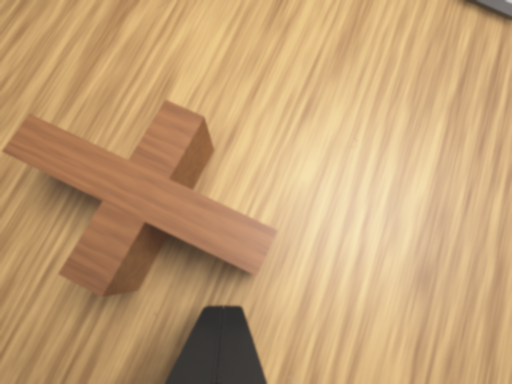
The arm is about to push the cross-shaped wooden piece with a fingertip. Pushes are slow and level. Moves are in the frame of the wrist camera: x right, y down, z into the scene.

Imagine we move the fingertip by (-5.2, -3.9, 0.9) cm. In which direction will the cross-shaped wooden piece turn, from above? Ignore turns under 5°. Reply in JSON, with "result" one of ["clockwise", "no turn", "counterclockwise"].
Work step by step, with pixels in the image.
The push goes from (223, 309) to (95, 204).
In the image, it goes mostly left.
The center of mass is at (150, 200).
The push's line passes below the center of mass.
Pushing left, below the center of mass, turns it clockwise.
Answer: {"result": "clockwise"}
